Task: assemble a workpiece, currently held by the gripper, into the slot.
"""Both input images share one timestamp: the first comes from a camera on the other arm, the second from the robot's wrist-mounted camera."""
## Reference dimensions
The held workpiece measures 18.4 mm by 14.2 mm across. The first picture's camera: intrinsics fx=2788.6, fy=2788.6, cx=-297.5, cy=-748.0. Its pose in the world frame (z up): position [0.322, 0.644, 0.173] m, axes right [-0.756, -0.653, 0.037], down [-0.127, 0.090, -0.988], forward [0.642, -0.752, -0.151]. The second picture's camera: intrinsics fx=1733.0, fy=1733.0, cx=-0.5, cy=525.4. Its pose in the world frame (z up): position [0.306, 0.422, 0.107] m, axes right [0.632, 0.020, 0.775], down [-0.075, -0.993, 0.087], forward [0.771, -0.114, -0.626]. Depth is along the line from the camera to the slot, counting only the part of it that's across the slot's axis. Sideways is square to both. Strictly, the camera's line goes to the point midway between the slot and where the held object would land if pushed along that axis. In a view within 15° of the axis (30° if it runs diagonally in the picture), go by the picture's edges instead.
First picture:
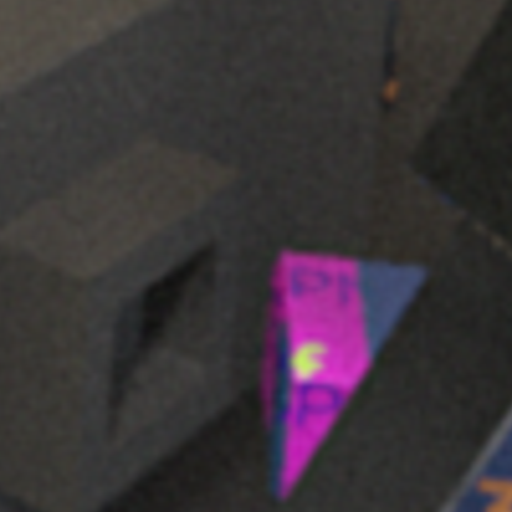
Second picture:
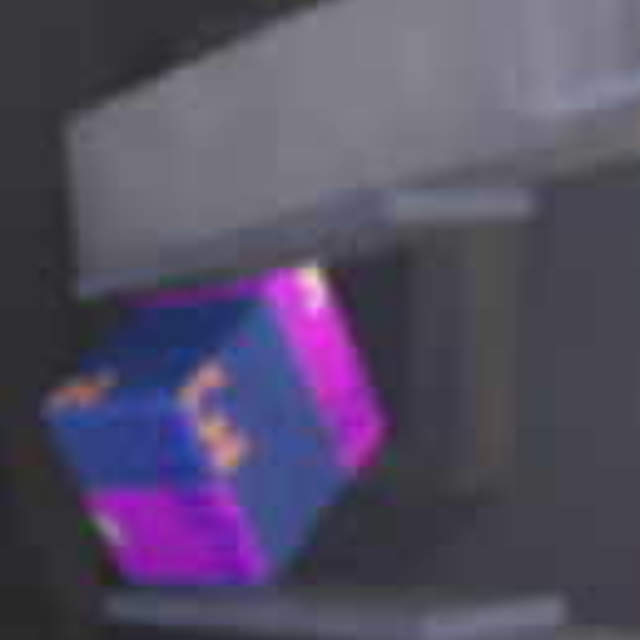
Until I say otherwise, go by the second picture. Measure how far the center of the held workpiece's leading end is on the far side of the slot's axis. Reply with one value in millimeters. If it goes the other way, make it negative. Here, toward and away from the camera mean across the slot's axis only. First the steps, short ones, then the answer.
The second picture: leading end at (280, 344), slot at (336, 327)
The first picture: leading end at (272, 374), slot at (162, 343)
Let g be the gap along the axis, d the offset away from the second picture's camera, and s the offset downward in the second picture
s ≈ 1.5 mm
In the second picture it looks 4.6 mm out along the axis: 0.47 g + 0.88 d - 0.01 s = 4.6
In the first picture it looks 10.3 mm out along the axis: 0.91 g + 0.24 d + 0.35 s = 10.3
Solving: g = 10.9 mm, d = -0.6 mm
Final answer: -0.6

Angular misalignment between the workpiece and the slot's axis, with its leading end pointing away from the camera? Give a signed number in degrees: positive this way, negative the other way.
-1

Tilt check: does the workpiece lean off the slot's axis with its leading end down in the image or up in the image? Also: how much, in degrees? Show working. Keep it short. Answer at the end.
Leading end at (280, 344)
20 mm back along its center line: (166, 482)
If it were straight, that would be at (148, 346)
The difference has a component of 137.6 px down in the image
At about 12.86 px/mm, that's 137.6 / 12.86 = 10.7 mm
Its rear end leans asin(10.7 / 20) = 32° that way, so its leading end points up in the image
Final answer: Up, 32°

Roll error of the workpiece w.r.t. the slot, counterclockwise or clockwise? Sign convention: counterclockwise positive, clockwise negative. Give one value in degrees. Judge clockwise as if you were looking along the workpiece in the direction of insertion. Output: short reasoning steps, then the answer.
Across its leading end, its midline runs from (244, 260) to (314, 424)
Matched to the slot, that would run from (255, 259) to (304, 425)
So it's rolled about 8° counterclockwise
Final answer: +8

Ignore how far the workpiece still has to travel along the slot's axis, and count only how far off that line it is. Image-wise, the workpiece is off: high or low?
Low

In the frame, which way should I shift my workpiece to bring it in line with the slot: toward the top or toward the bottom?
top
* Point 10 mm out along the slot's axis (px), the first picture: (255, 383)
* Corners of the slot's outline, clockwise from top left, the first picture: (114, 309), (217, 235), (207, 375), (104, 456)
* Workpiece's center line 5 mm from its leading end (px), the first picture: (326, 380)
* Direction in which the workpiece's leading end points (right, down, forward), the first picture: [-0.99, -0.06, 0.13]
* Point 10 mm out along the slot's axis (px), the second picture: (280, 327)
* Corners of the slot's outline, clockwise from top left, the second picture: (268, 222), (416, 218), (407, 436), (261, 427)
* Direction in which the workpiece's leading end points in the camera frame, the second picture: [0.54, -0.61, 0.58]
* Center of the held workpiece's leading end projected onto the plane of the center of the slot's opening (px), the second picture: (342, 343)
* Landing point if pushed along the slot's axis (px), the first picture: (170, 331)

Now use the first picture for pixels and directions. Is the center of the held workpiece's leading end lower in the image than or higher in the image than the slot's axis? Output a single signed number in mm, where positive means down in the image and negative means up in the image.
-1.4

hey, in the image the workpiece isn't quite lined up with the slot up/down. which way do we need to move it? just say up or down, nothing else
down
